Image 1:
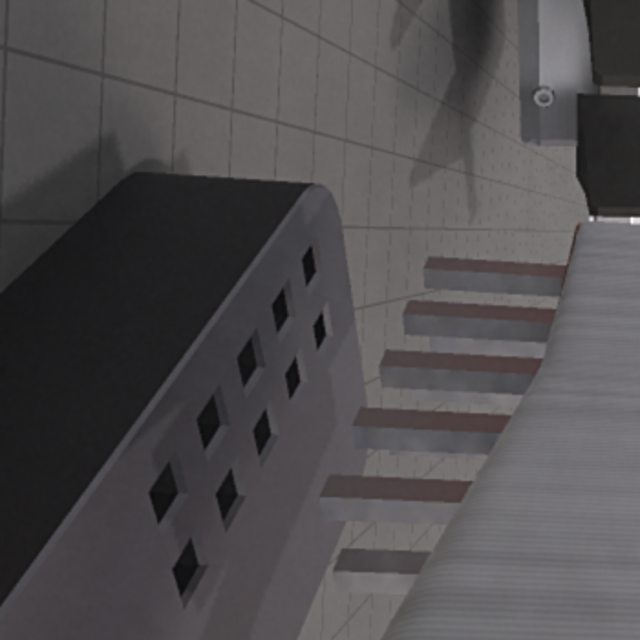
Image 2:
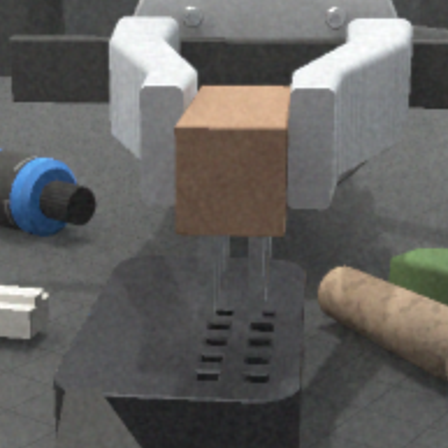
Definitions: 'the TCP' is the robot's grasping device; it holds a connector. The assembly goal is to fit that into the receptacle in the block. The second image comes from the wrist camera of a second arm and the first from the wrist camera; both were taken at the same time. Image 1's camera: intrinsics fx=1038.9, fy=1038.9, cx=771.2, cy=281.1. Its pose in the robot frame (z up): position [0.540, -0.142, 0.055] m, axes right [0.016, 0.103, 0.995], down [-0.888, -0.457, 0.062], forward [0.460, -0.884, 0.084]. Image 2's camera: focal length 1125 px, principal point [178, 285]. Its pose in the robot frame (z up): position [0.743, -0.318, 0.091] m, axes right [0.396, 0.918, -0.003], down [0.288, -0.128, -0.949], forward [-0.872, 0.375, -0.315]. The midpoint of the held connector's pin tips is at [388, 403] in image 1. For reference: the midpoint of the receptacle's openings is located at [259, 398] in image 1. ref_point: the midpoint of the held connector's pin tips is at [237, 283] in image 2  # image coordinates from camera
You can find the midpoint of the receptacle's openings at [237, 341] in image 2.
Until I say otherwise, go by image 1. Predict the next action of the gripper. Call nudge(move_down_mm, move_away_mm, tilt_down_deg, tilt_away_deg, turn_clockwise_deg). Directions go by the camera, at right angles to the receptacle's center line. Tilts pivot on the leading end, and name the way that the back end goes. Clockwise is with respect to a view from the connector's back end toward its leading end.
nudge(0.2, -0.3, 0, 0, 0)
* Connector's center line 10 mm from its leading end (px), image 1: [500, 409]
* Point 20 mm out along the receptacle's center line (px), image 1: [486, 410]
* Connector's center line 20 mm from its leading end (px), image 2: [238, 173]
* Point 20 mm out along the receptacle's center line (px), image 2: [239, 235]
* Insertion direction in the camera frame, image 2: [0.00, 0.95, 0.32]
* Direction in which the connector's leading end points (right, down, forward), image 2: [0.01, 0.95, 0.32]
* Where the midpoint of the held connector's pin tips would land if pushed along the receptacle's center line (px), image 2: [237, 342]
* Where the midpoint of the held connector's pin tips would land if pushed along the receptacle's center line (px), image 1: [261, 396]
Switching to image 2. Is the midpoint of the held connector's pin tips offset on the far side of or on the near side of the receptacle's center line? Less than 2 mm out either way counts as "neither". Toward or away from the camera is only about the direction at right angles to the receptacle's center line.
neither
